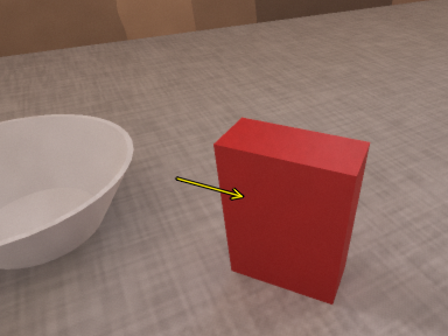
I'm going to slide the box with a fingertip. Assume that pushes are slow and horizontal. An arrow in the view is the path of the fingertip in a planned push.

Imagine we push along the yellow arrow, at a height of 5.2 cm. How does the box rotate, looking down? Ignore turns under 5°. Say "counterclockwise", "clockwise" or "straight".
straight
